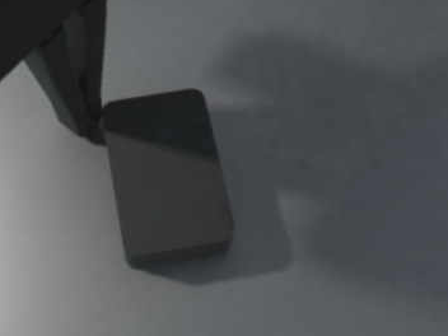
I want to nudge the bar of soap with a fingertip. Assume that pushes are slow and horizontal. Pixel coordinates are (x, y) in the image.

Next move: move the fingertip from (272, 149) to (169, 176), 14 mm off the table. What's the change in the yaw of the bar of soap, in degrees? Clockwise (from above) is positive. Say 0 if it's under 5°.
0
